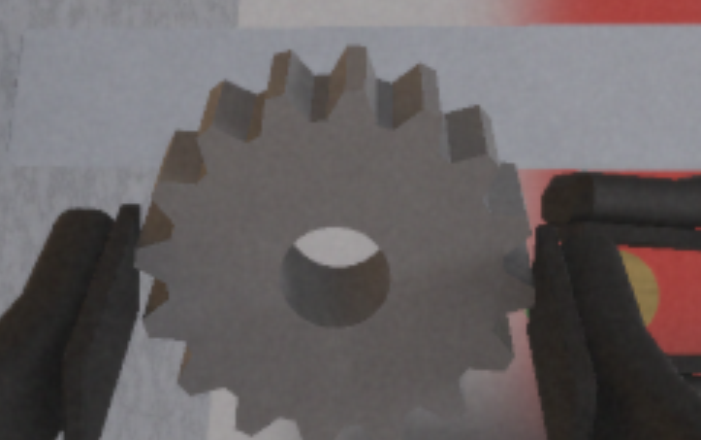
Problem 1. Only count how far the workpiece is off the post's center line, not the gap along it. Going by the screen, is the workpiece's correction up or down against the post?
The correction is down on the screen.

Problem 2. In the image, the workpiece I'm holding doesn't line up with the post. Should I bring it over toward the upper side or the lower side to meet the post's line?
lower

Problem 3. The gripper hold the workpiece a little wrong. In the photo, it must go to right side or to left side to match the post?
Right side

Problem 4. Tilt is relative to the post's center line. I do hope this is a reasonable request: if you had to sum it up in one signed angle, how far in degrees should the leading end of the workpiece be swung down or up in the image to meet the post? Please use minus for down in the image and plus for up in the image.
-30°
